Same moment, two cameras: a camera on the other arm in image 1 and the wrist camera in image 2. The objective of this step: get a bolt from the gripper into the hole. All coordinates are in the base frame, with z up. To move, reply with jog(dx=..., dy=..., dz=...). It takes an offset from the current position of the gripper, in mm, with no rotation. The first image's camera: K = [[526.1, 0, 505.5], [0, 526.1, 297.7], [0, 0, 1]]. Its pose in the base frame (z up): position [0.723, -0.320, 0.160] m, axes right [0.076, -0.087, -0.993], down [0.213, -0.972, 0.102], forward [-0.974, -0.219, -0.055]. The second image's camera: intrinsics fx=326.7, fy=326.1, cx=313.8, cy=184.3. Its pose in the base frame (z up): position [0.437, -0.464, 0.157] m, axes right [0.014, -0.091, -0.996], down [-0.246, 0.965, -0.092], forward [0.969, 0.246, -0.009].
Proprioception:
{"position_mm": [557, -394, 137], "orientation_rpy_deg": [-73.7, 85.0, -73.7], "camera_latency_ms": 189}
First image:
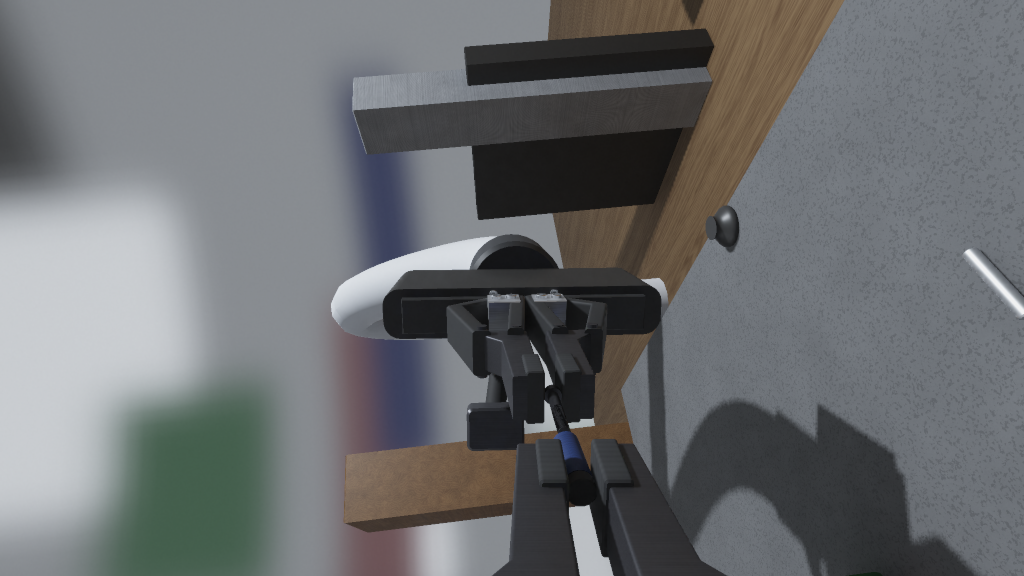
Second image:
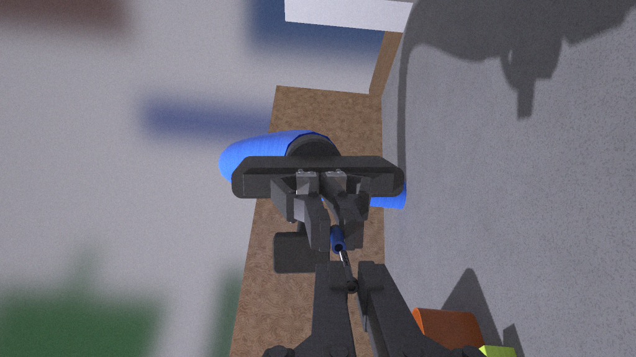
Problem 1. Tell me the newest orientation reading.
[-73.7, 85.0, -73.7]
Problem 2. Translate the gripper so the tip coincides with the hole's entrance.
jog(dx=9, dy=2, dz=1)
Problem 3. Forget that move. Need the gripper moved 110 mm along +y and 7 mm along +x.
jog(dx=7, dy=110, dz=0)
